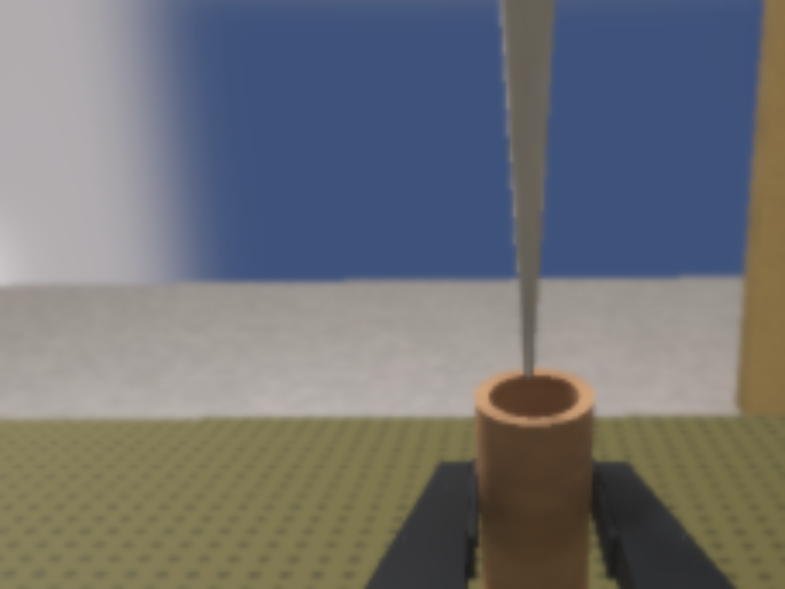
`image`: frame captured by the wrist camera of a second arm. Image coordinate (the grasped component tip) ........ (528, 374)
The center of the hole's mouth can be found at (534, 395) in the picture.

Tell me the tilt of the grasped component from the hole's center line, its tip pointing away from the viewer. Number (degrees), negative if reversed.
0
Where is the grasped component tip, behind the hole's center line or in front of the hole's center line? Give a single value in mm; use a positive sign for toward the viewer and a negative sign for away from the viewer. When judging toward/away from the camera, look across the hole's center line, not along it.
3.3
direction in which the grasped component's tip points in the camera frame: [0.03, 0.89, 0.46]
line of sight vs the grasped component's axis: 64 degrees
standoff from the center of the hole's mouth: 4.9 mm
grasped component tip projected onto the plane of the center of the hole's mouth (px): (529, 406)
